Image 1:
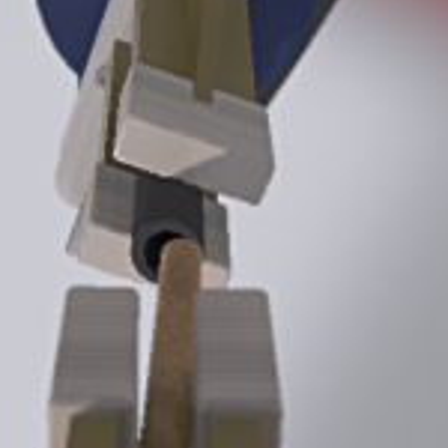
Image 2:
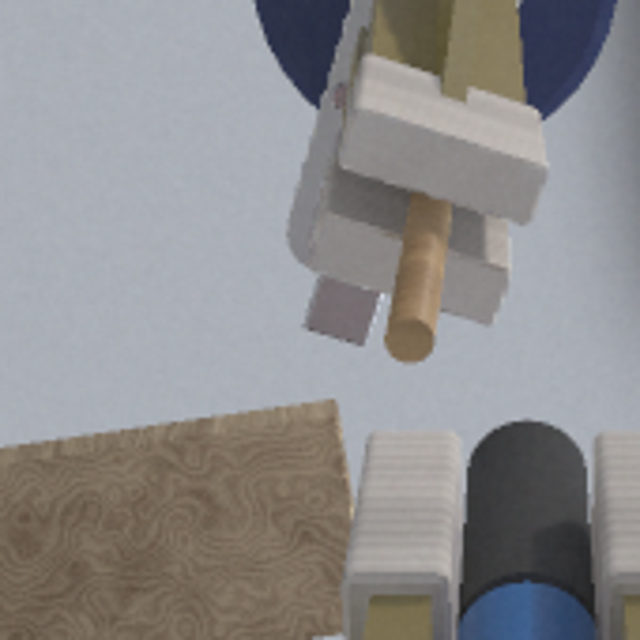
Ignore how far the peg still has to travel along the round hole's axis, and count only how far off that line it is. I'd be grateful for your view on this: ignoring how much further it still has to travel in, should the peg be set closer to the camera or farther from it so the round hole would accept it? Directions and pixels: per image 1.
farther
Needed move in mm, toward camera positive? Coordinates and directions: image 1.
-11.7 mm
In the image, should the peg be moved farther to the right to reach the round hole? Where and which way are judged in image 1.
No
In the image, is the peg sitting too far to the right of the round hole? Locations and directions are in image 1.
Yes
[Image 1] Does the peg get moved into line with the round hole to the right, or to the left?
left
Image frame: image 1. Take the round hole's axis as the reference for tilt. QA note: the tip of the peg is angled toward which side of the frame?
Right
